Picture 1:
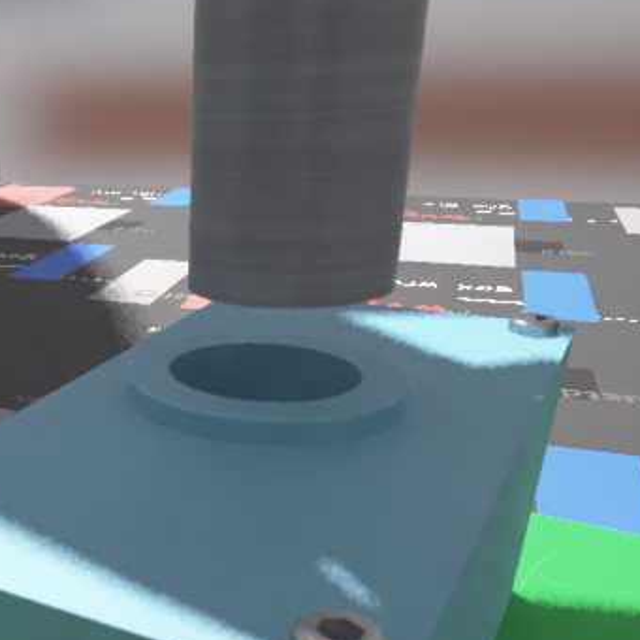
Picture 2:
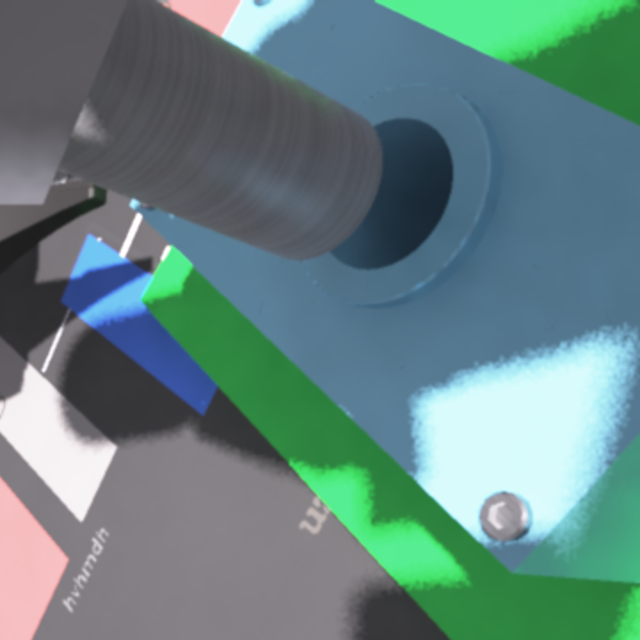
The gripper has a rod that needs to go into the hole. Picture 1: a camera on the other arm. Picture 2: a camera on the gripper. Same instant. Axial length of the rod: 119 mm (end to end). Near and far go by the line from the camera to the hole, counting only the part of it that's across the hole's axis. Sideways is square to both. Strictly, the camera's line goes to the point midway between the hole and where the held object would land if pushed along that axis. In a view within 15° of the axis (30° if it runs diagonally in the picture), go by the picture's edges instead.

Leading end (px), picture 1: [289, 284]
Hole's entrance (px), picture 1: [263, 370]
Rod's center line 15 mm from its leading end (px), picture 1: [297, 153]
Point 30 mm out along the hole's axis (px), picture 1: [287, 122]
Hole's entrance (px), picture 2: [381, 194]
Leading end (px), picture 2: [313, 184]
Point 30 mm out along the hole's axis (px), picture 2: [253, 140]
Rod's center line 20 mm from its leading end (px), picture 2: [226, 143]
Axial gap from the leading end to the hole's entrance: 12.0 mm
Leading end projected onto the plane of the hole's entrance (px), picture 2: [361, 203]
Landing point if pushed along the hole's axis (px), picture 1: [279, 378]

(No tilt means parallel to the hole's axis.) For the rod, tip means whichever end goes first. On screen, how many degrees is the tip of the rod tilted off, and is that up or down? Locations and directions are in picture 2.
2.1°, down

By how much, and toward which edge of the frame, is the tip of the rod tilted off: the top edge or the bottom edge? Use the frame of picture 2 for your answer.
2.1° toward the bottom edge

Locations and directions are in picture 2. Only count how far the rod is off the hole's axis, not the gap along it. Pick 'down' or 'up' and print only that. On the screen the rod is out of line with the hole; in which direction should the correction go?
up

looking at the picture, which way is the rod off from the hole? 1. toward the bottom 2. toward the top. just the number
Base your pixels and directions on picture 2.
1

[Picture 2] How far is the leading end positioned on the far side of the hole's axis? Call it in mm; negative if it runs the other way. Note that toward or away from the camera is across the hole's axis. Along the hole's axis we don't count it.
2.9

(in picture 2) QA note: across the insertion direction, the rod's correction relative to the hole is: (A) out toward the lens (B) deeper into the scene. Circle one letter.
A
